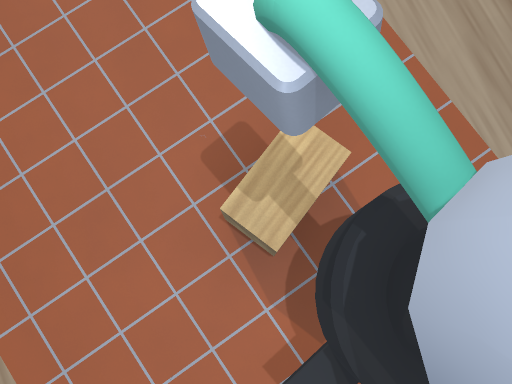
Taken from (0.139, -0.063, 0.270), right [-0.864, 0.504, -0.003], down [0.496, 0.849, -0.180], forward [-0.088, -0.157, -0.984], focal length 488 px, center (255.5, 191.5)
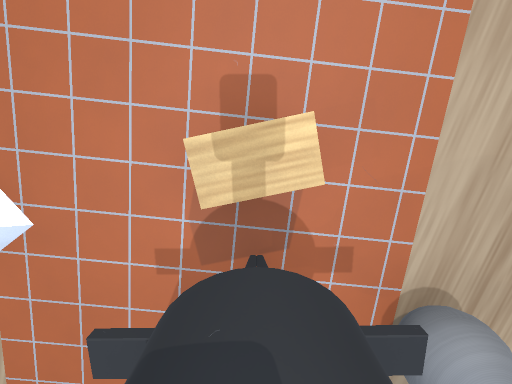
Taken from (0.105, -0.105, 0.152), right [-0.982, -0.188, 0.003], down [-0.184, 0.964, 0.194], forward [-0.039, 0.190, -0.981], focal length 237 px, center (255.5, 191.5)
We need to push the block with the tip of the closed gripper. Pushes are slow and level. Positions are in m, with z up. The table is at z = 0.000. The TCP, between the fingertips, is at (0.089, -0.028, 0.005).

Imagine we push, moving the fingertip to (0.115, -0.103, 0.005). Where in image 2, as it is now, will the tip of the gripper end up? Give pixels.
(237, 144)

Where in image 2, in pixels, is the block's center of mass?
(255, 159)

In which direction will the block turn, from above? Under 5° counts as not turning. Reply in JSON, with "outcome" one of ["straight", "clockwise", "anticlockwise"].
{"outcome": "clockwise"}
